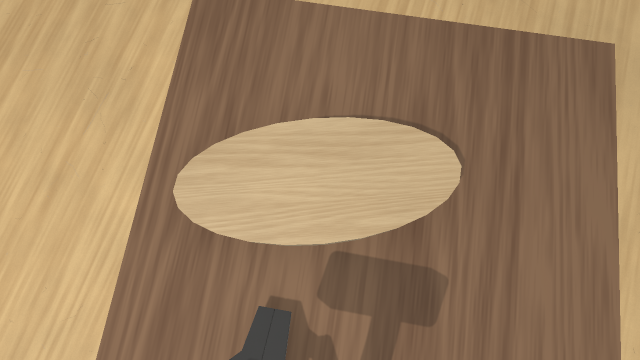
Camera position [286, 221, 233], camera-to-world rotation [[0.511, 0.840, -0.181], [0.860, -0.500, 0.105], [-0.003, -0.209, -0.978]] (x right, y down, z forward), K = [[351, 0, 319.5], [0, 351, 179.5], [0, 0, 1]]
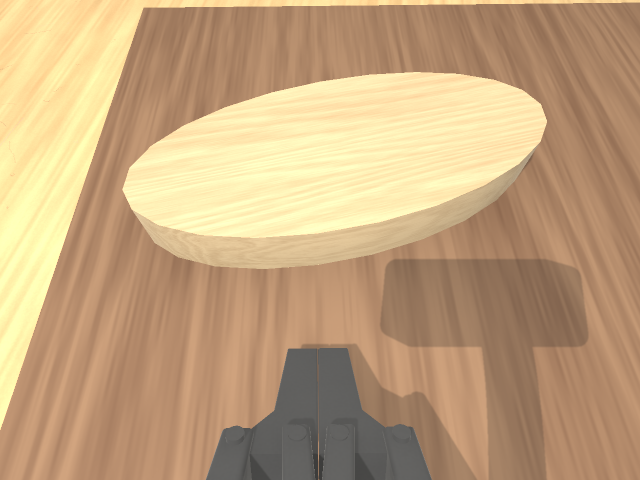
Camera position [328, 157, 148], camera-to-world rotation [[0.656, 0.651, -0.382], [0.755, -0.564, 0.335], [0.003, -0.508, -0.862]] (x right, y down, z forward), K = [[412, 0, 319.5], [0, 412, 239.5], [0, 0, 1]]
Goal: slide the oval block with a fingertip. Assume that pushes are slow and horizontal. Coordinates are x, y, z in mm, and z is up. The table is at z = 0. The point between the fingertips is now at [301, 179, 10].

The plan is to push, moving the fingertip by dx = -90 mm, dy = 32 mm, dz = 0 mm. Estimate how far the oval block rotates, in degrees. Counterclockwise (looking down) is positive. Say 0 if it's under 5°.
-33
